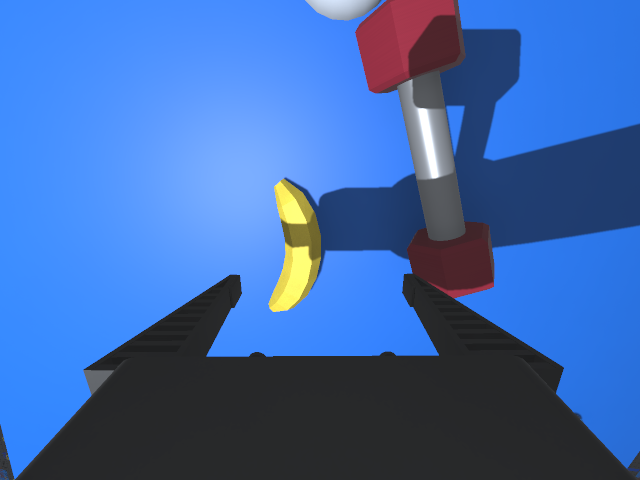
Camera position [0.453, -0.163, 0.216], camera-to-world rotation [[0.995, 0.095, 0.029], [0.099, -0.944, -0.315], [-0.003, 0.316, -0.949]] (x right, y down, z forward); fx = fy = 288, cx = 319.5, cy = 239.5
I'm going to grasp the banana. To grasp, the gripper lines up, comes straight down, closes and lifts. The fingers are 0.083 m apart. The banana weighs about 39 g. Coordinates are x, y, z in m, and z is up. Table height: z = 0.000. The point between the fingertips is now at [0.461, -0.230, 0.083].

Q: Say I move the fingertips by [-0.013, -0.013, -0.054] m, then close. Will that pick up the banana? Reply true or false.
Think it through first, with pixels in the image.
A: Open fingertips: [241, 264] and [359, 263]
Their height above the table: 0.030 m
Way in: clear.
Between the pads: nothing. They close 0.006 m short of it.
Answer: false
